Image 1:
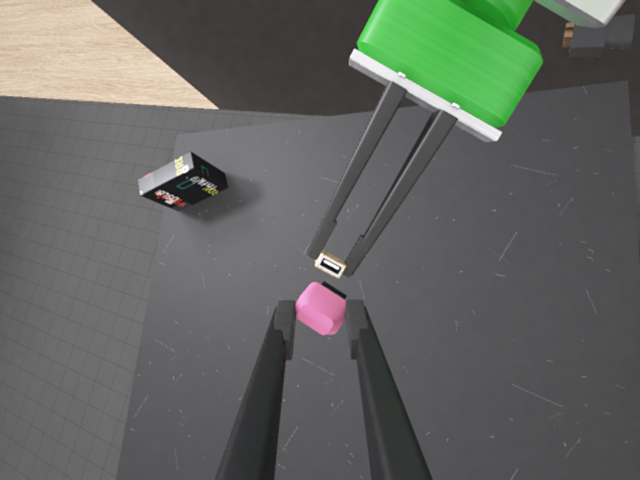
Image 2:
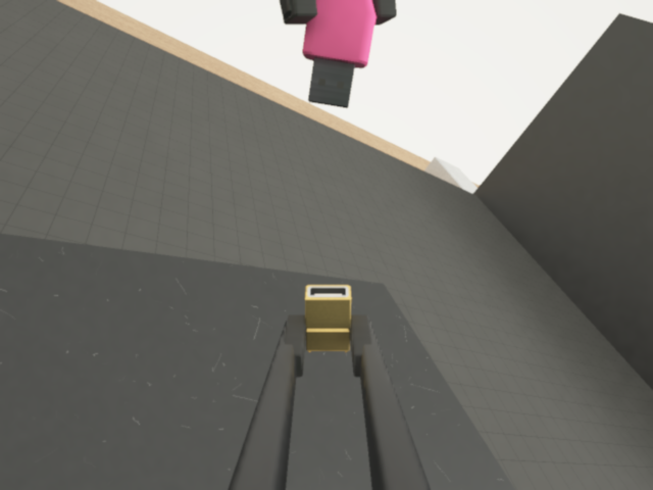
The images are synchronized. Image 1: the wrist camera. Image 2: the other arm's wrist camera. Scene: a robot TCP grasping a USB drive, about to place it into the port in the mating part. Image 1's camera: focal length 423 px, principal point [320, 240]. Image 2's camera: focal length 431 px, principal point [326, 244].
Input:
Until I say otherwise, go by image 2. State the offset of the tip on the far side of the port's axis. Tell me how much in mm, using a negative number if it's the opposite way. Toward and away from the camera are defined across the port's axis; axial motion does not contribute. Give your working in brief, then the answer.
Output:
Tip at [328, 104], port at [328, 291]
Gap along the axis ≈ 63.5 mm
Pushed straight in, it lands at [327, 286]
Its miss has a component of 4.9 px farther from the camera
Scale that way ≈ 1.55 px/mm
Offset = 4.9 / 1.55 = 3.2 mm
Answer: +3.2
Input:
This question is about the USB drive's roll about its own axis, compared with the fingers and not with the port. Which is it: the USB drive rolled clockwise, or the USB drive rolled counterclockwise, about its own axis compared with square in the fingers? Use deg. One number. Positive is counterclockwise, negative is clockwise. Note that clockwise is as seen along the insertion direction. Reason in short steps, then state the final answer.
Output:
Across its tip, its midline runs from [307, 101] to [348, 108]
Square in the fingers, that would run from [310, 100] to [345, 108]
So it's rolled about 30° clockwise
Answer: -30
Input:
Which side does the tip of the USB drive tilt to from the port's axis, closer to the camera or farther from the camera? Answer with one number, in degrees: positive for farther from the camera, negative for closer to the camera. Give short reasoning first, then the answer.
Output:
If it were straight, the USB drive would be seen about 80° from end-on
It's seen about 95° from end-on
Its tail end leans 95 - 80 = 15° farther from the camera, so its tip points closer to the camera
Answer: -15
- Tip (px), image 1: [333, 292]
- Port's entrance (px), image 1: [330, 266]
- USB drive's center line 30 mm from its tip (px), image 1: [315, 318]
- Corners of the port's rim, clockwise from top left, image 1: [323, 257], [342, 267], [338, 275], [319, 264]
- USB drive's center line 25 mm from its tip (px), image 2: [342, 12]
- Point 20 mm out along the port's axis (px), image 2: [328, 241]
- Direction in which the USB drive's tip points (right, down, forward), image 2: [-0.16, 0.96, 0.22]
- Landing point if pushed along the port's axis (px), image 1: [328, 271]
